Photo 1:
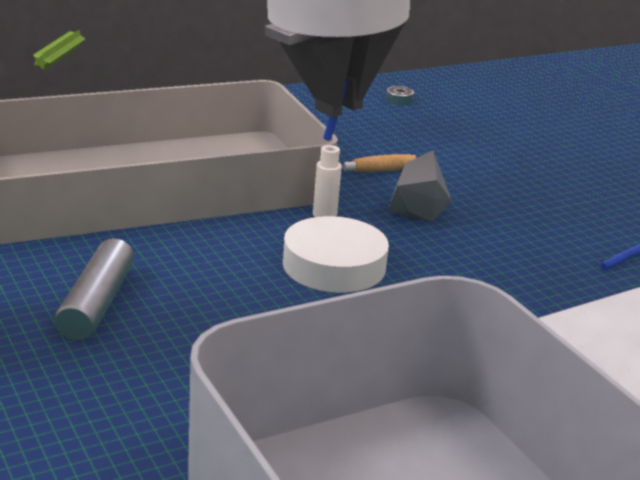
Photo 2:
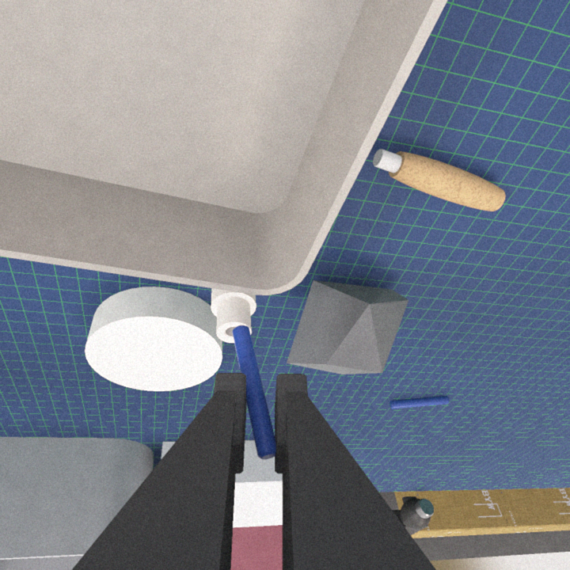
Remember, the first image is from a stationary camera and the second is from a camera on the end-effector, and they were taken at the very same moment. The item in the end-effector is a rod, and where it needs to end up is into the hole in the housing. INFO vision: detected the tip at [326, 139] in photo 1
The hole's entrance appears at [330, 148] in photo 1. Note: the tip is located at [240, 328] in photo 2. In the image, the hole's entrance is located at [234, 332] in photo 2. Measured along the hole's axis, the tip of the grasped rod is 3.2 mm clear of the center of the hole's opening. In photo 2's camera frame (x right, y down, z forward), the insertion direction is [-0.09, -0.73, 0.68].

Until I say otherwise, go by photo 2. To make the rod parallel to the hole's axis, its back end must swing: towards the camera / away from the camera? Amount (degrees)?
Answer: Towards, 5.4°

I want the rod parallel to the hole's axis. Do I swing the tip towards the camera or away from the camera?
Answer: Away
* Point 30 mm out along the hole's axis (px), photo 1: [334, 102]
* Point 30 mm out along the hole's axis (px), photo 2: [235, 421]

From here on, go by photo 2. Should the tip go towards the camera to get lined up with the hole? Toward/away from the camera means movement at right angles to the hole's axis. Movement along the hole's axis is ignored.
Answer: No

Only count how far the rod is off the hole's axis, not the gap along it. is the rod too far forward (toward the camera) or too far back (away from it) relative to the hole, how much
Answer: too far forward, 6.4 mm
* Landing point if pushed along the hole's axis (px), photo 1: [326, 144]
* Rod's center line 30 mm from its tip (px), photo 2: [261, 423]

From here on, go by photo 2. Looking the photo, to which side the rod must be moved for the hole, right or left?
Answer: Left

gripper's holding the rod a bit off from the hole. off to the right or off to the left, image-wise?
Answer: to the right
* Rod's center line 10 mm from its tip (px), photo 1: [331, 124]

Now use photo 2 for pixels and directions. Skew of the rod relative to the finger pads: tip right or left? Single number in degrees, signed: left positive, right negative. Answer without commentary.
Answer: 13.6
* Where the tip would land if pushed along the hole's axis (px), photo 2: [240, 320]
